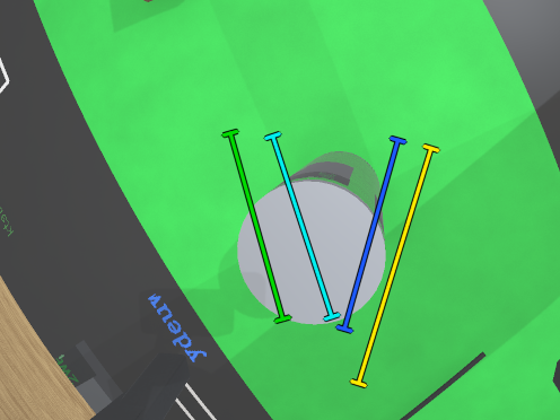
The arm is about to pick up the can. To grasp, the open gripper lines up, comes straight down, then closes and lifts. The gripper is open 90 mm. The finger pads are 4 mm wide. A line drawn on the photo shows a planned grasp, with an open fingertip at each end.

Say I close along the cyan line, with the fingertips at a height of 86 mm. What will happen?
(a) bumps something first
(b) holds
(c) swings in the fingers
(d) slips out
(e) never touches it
b
